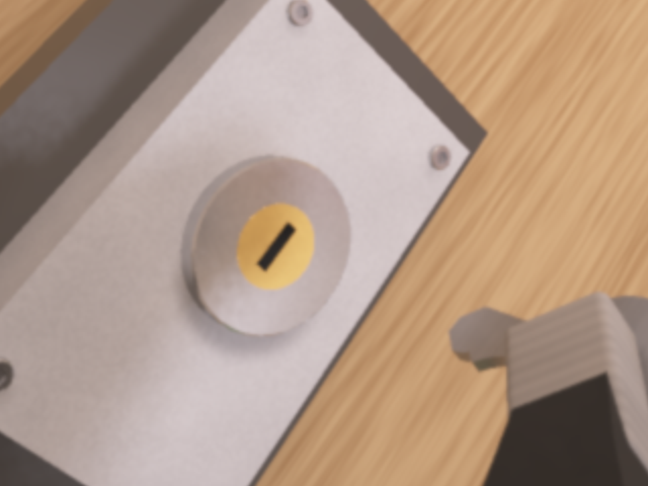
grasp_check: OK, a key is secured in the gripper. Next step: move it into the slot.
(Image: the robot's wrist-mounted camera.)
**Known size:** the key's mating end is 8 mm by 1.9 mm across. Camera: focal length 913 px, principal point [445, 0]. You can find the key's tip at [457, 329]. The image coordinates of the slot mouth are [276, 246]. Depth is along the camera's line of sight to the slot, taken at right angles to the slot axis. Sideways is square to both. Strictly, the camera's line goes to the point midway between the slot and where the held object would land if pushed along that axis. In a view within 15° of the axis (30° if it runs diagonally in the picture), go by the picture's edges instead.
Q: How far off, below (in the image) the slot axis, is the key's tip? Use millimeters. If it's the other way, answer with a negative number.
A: 1.4
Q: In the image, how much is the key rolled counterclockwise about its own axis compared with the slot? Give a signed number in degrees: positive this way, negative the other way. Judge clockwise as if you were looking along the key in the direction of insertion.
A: -9
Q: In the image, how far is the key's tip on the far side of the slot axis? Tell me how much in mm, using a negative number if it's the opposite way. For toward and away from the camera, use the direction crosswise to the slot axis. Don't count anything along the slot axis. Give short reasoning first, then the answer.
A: Tip at [457, 329], slot at [276, 246]
Gap along the axis ≈ 40.6 mm
Pushed straight in, it lands at [313, 270]
Its miss has a component of 42.8 px away from the camera
Scale that way ≈ 5.18 px/mm
Offset = 42.8 / 5.18 = 8.3 mm
=> 8.3
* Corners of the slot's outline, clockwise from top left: [287, 221], [297, 229], [265, 272], [255, 264]
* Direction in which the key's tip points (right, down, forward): [-0.59, 0.05, 0.80]
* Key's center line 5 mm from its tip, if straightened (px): [480, 338]
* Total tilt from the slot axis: 0 degrees
